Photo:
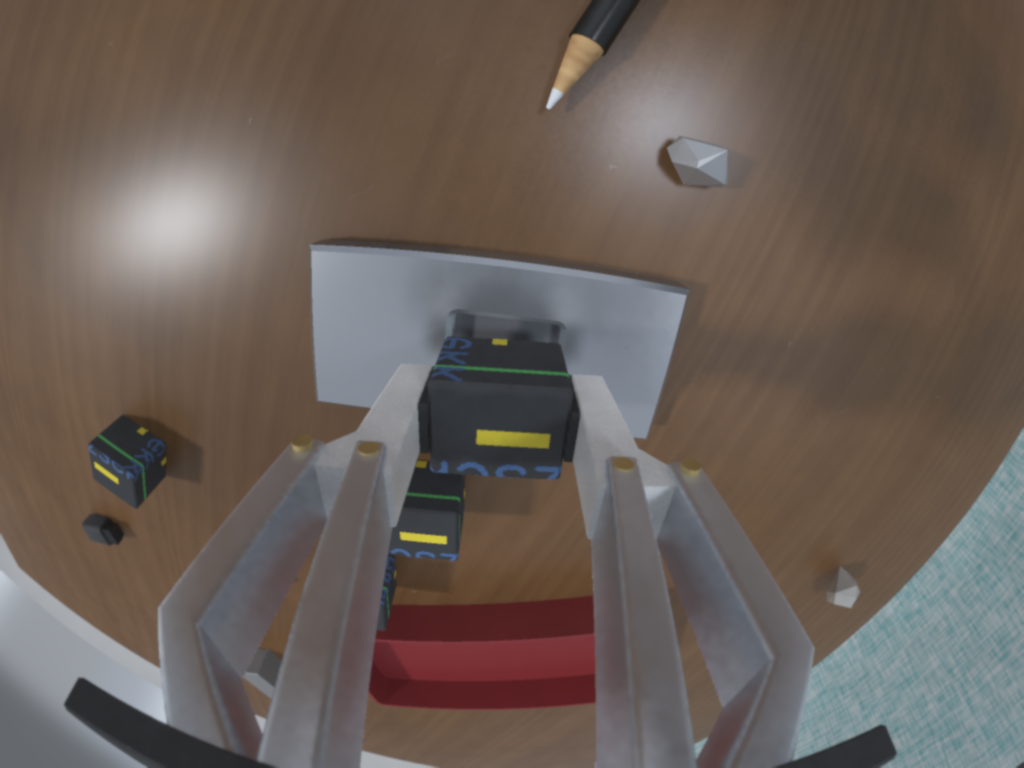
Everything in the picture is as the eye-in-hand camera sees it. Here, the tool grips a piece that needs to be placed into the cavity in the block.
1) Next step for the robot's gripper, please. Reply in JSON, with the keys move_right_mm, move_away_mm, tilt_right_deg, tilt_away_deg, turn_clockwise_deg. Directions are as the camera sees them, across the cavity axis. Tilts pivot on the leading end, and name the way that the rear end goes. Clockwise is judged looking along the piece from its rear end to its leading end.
{"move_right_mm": 0.1, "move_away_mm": -1.1, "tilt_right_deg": 0, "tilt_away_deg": 0, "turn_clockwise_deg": 3}
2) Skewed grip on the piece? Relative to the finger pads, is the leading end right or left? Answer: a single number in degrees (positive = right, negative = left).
0
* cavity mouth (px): (502, 360)
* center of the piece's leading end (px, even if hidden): (500, 380)
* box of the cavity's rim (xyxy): [446, 314, 561, 403]
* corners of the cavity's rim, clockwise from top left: (452, 314), (561, 327), (548, 403), (446, 392)
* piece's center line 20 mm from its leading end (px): (499, 411)
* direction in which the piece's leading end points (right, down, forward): [0.02, -0.44, 0.90]
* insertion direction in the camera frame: [0.02, -0.44, 0.90]
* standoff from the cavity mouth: 13.5 mm
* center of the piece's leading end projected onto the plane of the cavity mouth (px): (502, 363)
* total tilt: 0°
